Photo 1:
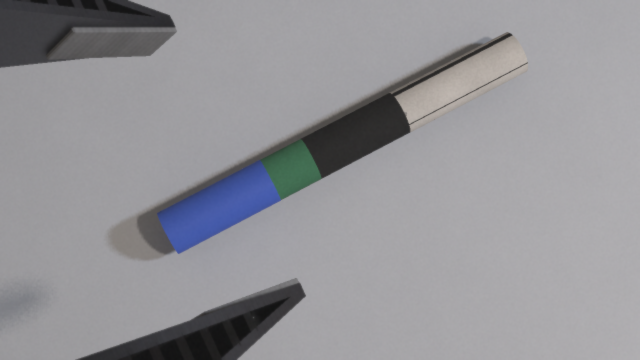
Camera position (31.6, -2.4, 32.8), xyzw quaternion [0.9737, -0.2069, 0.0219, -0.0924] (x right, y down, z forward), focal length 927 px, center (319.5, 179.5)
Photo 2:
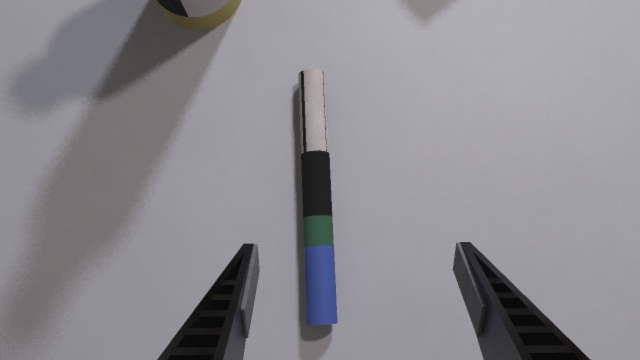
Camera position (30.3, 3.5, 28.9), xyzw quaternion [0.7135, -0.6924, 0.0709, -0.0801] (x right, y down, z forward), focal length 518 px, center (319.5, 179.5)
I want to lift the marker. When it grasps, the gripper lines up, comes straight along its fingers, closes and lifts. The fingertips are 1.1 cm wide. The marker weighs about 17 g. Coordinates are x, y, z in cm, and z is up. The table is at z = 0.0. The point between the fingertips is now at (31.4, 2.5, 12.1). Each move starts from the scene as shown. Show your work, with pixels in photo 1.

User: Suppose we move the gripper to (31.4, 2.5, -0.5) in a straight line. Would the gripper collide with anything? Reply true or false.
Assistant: Path of the gripper's tip: (221, 162) to (255, 234)
Height above the table: 12.1 cm to -0.5 cm
After 11.8 cm, a finger hits the table at (284, 321).
Answer: true

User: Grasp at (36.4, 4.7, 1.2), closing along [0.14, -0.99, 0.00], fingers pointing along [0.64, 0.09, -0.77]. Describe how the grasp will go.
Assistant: Open fingertips: (310, 41) and (407, 188)
Their height above the table: 1.2 cm
Way in: clear.
The fingers overlap it by 1.0 cm from their tips.
Width at the pads: 1.5 cm
Once gripped, the pads press on it about 5° from head-on.
Weight: about 17 g
Center of mass: (344, 141)
The pads can hold that.
Answer: It's held firmly, and lifts cleanly.
